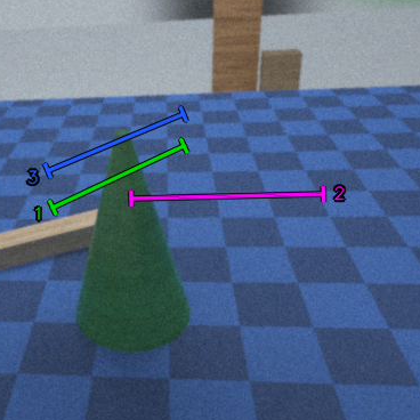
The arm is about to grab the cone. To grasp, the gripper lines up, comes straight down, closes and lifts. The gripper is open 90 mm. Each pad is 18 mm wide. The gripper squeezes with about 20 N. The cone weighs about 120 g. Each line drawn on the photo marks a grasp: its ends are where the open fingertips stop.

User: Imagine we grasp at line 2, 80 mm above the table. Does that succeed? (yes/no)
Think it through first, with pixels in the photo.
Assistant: Open fingertips: (131, 198) and (323, 194)
Way in: a finger hits the cone at (122, 135).
Answer: no
